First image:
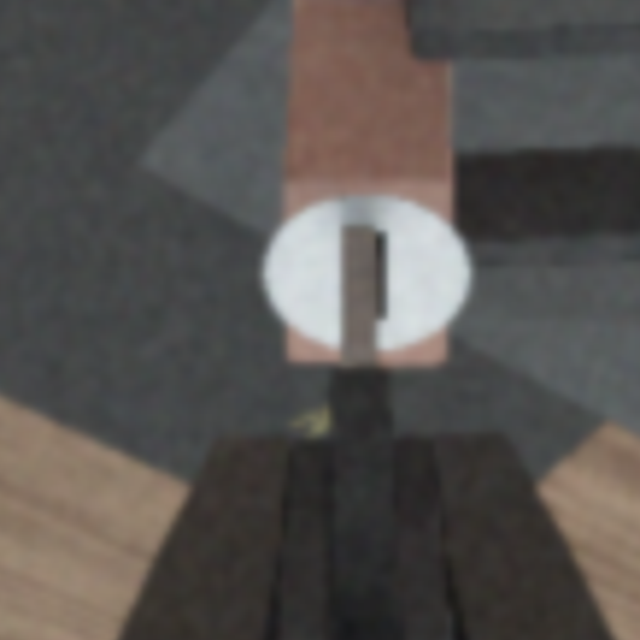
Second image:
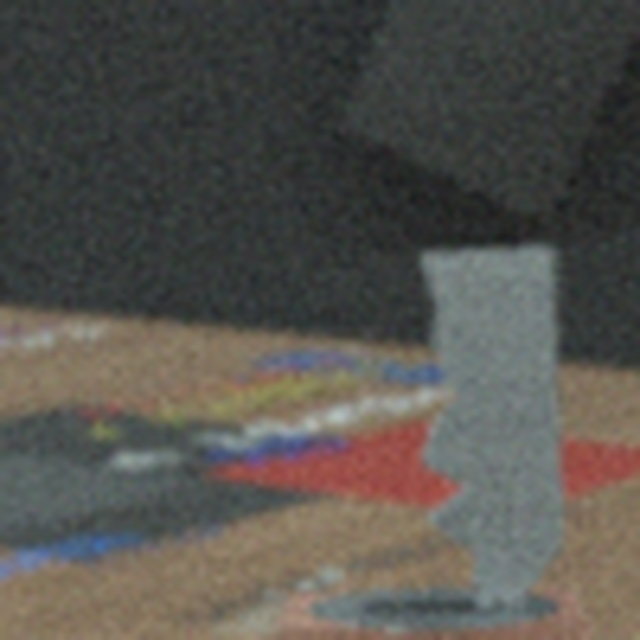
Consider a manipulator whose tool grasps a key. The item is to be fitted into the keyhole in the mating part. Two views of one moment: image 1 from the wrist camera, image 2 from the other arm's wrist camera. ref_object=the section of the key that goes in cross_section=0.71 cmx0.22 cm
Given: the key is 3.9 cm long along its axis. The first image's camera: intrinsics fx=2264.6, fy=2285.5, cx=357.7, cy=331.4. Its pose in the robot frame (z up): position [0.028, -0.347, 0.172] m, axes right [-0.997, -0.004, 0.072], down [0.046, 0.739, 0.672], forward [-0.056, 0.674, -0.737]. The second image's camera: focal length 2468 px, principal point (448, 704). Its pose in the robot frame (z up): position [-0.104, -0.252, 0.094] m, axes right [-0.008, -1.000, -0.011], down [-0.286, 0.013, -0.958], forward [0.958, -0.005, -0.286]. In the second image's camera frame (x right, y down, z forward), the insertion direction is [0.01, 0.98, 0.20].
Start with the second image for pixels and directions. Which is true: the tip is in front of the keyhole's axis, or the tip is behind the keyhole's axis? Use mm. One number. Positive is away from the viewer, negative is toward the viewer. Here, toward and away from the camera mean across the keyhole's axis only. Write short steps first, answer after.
The second image: tip at (496, 602), keyhole at (434, 607)
The first image: tip at (358, 237), keyhole at (367, 274)
Let g be the gap along the axis, d the offset away from the second image's camera, and s the offset to the right in the second image
s ≈ 3.2 mm
In the second image it looks 0.3 mm out along the axis: 0.99 g + 0.17 d = 0.3
In the first image it looks -0.6 mm across the axis (right is positive): -1.0 d + 0.01 s = -0.6
Solving: g = 0.2 mm, d = 0.6 mm
Answer: 0.6

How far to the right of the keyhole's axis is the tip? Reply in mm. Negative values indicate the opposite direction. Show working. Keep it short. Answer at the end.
Tip at (496, 602), keyhole at (434, 607)
Gap along the axis ≈ 0.2 mm
Pushed straight in, it lands at (496, 605)
Its miss has a component of 62.5 px to the right
Scale that way ≈ 19.34 px/mm
Offset = 62.5 / 19.34 = 3.2 mm
Answer: 3.2

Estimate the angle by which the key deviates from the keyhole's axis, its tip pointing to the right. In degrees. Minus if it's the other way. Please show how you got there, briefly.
Tip at (496, 602)
10 mm back along its center line: (487, 409)
If it were straight, that would be at (495, 408)
The difference has a component of 7.6 px to the left
At about 19.64 px/mm, that's 7.6 / 19.64 = 0.4 mm
Its rear end leans asin(0.4 / 10) = 2° that way, so its tip points to the right
Answer: 2
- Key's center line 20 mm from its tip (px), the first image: (362, 475)
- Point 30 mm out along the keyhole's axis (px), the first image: (361, 639)
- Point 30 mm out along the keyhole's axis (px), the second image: (426, 4)
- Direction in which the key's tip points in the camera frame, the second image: [0.05, 0.97, 0.23]
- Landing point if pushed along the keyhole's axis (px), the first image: (358, 235)
